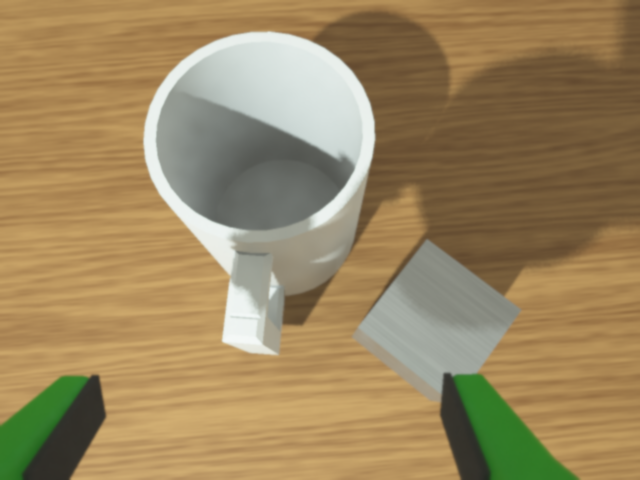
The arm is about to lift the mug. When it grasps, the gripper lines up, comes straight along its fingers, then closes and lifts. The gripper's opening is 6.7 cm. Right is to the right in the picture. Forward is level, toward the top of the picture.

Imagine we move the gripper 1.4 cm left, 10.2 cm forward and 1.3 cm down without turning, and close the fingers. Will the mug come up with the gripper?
No.
